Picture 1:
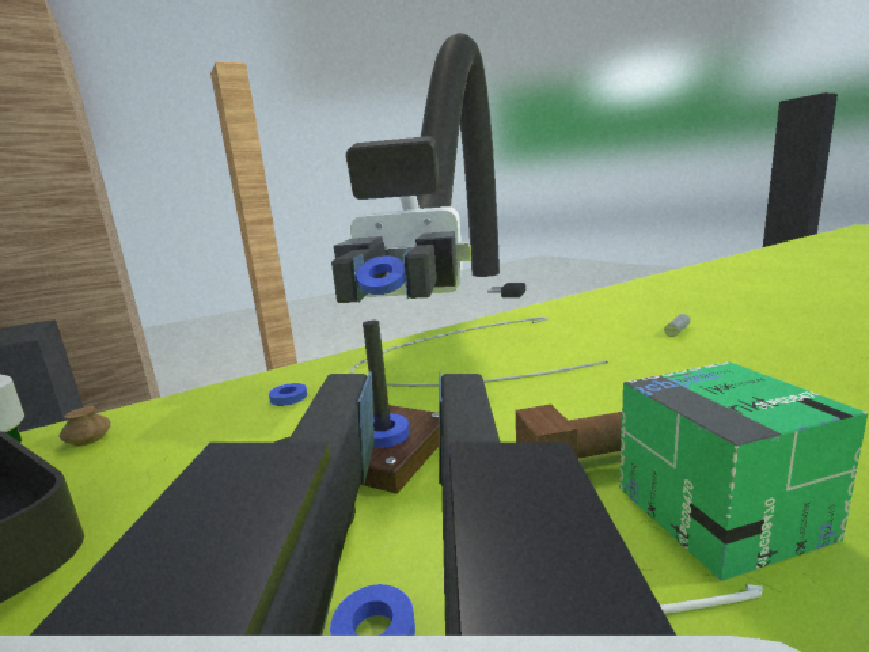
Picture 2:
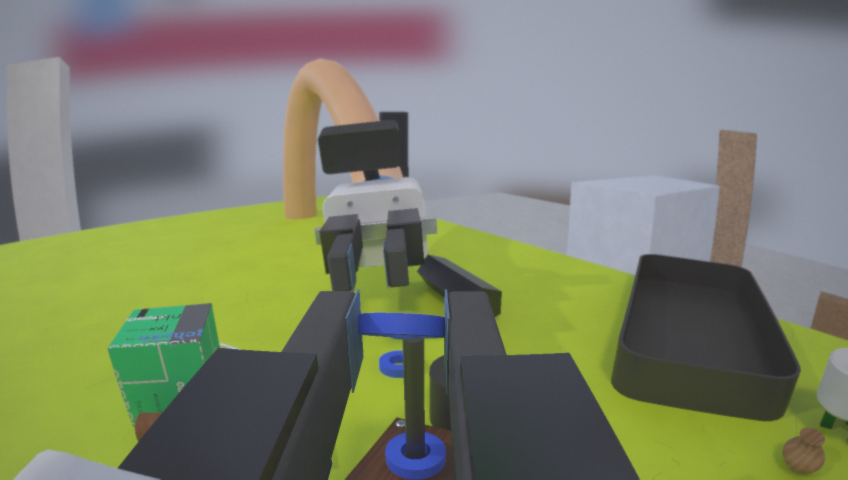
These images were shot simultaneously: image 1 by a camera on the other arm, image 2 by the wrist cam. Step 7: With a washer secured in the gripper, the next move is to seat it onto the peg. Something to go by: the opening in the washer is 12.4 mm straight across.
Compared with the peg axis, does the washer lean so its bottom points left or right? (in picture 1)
right

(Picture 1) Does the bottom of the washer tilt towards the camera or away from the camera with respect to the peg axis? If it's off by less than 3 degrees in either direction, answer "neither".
away

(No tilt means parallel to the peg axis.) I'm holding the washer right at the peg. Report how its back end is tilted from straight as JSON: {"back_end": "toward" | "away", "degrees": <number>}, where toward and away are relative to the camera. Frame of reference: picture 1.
{"back_end": "toward", "degrees": 28}

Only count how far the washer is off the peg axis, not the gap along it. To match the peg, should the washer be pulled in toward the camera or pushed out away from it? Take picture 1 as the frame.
Pulled in

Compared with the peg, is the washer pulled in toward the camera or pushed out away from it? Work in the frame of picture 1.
Pushed out
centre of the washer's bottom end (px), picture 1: (383, 279)
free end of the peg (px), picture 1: (370, 322)
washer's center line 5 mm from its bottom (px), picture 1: (380, 271)
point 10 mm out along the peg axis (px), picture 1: (368, 301)
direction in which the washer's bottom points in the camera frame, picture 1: [0.13, 0.71, 0.69]
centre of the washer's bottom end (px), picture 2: (401, 336)
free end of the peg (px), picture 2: (413, 337)
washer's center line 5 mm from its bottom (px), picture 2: (402, 319)
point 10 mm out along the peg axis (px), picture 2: (412, 312)
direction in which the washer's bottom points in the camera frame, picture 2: [-0.03, 0.97, -0.23]
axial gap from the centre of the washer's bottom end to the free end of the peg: 14.8 mm
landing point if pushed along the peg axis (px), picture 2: (402, 380)
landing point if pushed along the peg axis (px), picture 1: (386, 307)
